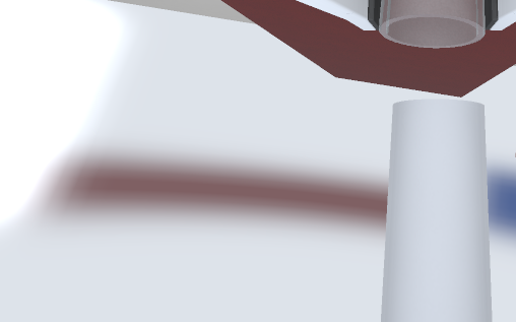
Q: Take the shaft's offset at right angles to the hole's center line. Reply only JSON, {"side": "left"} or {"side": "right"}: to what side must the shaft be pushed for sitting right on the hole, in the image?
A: {"side": "left"}
